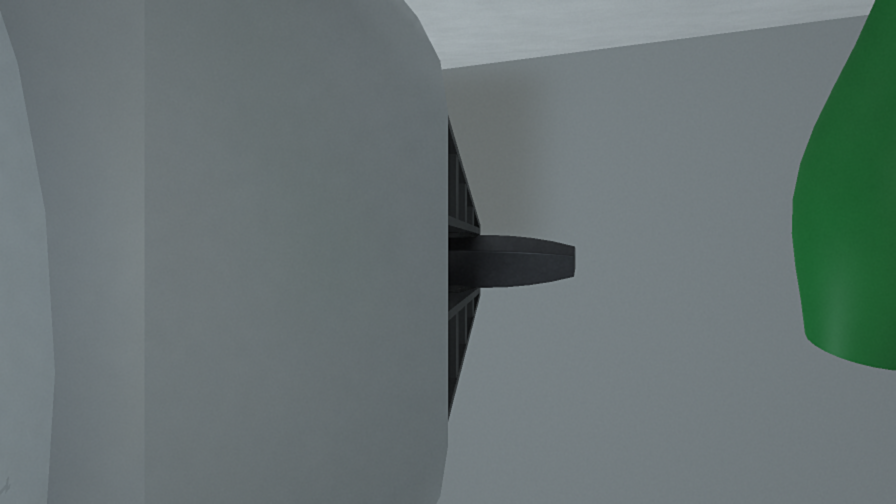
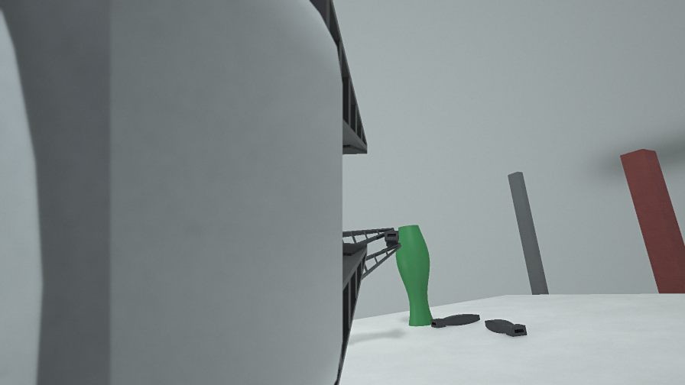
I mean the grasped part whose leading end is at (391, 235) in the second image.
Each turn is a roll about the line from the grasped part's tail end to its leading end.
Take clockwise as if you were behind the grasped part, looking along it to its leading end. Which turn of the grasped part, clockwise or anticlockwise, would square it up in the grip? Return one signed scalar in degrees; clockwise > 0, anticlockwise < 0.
19.4
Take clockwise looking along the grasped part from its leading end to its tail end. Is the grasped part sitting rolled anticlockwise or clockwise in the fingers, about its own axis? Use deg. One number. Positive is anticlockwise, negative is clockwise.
-19.4
